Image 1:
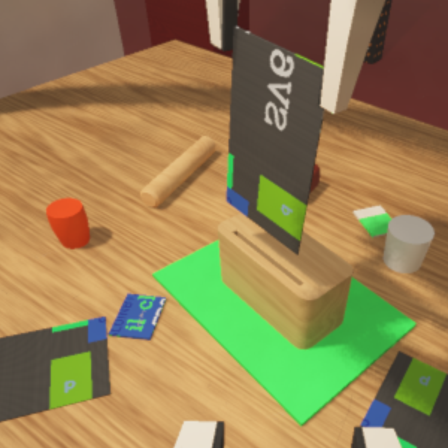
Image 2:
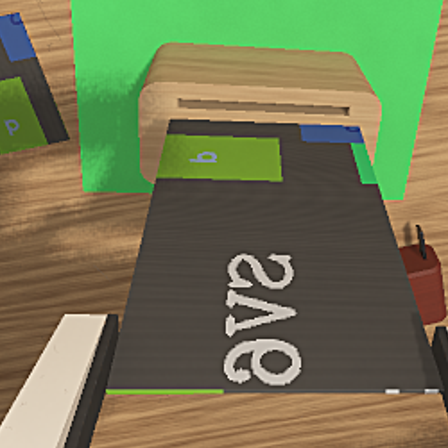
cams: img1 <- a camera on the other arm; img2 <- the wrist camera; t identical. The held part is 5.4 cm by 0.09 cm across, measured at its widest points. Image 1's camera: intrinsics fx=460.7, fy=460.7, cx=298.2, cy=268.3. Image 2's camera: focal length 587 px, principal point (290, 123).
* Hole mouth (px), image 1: (266, 255)
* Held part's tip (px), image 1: (260, 226)
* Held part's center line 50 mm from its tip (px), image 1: (270, 134)
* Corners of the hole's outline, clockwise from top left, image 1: (232, 231), (236, 229), (304, 282), (300, 285)
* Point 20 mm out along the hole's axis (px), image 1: (267, 227)
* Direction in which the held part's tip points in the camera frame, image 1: [-0.14, 0.74, 0.66]
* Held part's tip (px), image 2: (265, 123)
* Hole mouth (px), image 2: (265, 108)
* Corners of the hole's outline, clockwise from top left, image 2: (178, 100), (349, 108), (348, 116), (177, 108)
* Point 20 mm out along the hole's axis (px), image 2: (268, 135)
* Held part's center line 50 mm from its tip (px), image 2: (271, 240)
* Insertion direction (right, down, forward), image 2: [-0.09, -0.42, 0.90]
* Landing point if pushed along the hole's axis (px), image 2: (261, 91)
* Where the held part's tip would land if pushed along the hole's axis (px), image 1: (260, 262)
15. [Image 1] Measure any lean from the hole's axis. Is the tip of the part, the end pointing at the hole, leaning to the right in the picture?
No
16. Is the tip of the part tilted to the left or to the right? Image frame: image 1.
The tip is tilted to the left.
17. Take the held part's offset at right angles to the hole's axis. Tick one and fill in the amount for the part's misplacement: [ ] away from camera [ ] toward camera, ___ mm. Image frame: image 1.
Toward camera, 5.0 mm
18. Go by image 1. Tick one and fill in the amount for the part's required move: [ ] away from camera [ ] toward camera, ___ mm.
Away from camera, 5.0 mm
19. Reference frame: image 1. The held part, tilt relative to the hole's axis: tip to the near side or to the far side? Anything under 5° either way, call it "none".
none
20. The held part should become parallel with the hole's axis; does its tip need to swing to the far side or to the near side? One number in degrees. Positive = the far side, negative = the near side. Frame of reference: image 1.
2
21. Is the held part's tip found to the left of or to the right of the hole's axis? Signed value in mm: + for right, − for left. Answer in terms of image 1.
-3.5
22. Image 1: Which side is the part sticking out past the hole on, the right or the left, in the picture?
left
